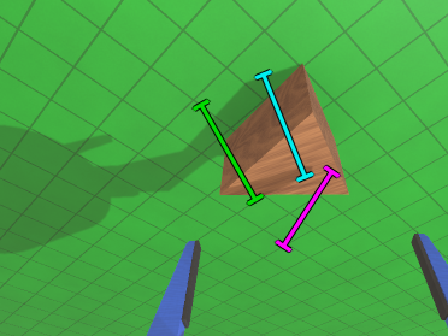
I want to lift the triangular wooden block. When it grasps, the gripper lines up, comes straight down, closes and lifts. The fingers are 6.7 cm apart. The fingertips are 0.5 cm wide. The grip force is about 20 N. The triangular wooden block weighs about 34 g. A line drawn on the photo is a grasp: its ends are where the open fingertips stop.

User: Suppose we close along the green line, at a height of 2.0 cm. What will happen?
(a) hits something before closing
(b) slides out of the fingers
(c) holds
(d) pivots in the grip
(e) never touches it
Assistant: c
